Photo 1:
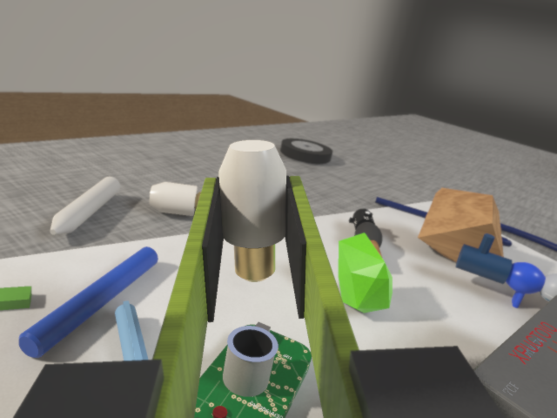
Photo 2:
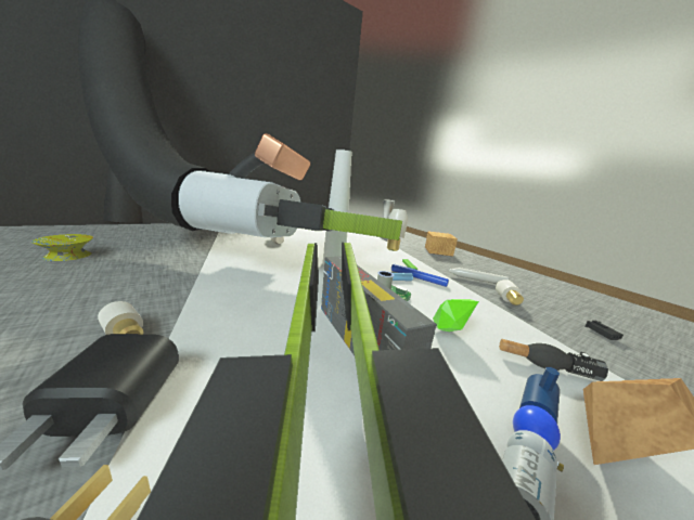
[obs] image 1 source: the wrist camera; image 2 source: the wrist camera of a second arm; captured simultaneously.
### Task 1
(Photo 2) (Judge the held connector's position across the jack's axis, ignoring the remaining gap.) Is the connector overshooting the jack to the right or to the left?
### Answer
right
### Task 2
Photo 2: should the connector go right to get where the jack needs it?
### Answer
no
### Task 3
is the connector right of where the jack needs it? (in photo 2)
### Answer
yes
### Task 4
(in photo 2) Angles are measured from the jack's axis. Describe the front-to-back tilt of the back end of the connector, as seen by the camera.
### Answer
Leaning away from the camera
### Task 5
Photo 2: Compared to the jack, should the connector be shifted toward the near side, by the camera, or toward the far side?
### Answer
Toward the near side, 3.0 mm.
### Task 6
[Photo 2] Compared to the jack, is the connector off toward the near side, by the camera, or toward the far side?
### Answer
Toward the far side, 3.0 mm.
